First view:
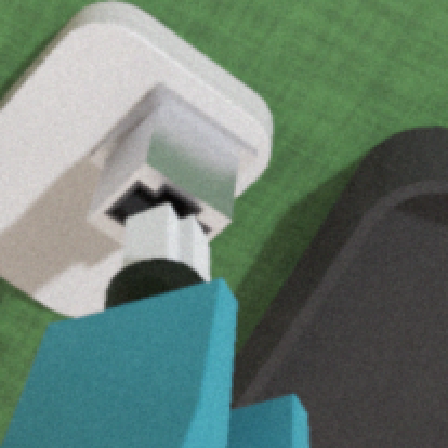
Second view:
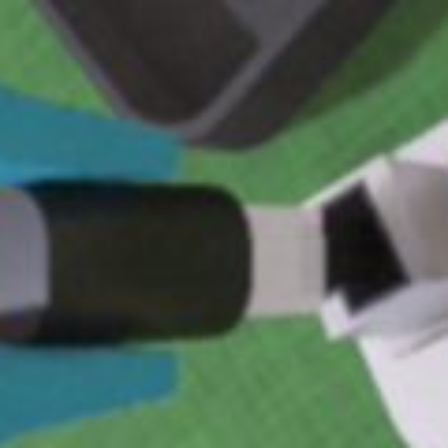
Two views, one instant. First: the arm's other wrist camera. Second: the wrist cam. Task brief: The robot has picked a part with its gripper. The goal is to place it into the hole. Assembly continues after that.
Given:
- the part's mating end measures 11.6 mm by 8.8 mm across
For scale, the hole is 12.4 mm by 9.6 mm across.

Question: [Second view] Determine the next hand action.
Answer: Swing the part's tail end 3° up in the image and 8° towards the camera, pivoting on its tip. Twist it 27° counterclockwise, as seen from its tail end. Shift the part 1.6 mm up in the image and 3.0 mm towards the camera. Then push it straight in.
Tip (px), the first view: (165, 240)
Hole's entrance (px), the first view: (157, 221)
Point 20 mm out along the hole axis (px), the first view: (137, 312)
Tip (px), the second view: (300, 259)
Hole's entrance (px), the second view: (356, 248)
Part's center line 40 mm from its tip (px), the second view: (25, 265)
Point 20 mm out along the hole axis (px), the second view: (261, 242)
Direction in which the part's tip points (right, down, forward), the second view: [0.75, -0.02, 0.66]
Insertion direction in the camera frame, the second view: [0.65, 0.02, 0.76]
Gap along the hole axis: 7.2 mm
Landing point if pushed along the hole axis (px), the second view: (333, 261)
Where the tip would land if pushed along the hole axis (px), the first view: (171, 209)
